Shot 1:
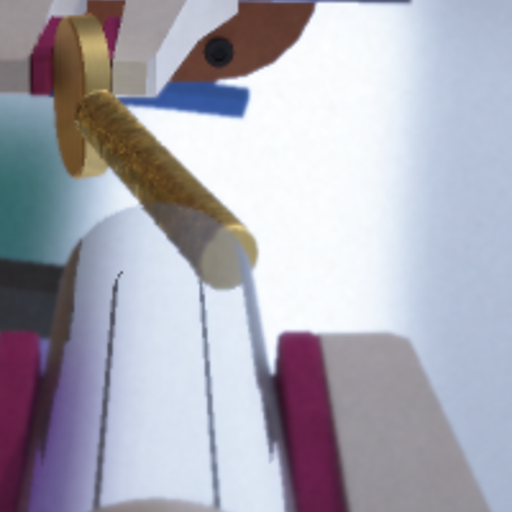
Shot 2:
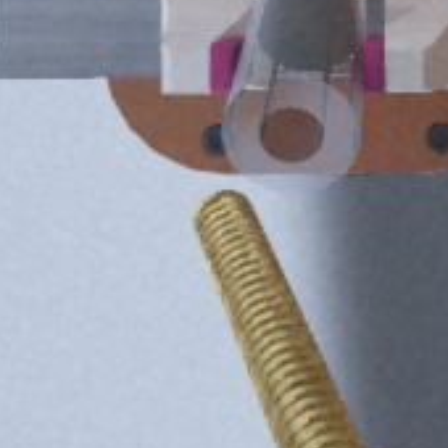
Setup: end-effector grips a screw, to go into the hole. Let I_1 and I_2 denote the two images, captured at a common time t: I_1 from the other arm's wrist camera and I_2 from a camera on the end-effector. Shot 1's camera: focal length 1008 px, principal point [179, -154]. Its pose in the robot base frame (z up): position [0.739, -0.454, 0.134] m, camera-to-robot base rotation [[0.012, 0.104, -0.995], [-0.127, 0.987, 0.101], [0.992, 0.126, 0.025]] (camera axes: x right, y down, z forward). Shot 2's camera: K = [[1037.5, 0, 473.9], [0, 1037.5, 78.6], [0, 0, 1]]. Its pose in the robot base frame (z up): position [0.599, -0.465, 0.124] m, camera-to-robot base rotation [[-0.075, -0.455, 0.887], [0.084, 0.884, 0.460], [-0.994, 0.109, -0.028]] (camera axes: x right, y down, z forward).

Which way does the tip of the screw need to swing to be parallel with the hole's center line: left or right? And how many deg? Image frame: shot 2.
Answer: Right, 20°
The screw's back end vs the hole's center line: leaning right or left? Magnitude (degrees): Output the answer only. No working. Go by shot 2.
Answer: Right, 20°
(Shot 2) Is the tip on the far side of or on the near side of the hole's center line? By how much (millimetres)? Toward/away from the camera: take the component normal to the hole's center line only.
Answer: Far side, 3 mm
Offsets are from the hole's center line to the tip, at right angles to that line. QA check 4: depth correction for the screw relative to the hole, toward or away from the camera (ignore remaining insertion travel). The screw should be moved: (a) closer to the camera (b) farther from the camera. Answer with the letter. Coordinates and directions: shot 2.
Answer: a
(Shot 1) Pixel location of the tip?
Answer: [230, 258]
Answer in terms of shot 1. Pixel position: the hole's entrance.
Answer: [158, 297]
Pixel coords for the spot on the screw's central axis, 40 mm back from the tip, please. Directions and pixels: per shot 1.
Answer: [76, 91]
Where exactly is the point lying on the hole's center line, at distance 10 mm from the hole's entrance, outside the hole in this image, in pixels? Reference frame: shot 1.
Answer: [158, 220]
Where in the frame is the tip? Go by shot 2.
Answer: [222, 213]
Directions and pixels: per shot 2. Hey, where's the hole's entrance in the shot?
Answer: [291, 135]
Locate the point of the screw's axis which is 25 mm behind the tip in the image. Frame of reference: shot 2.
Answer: [314, 433]
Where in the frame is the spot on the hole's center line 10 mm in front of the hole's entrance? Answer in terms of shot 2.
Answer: [282, 198]
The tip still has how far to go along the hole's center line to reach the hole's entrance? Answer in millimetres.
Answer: 9 mm
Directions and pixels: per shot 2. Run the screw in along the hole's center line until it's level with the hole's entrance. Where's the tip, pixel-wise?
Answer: [235, 157]
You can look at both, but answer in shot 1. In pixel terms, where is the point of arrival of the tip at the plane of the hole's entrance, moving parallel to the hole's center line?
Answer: [239, 330]
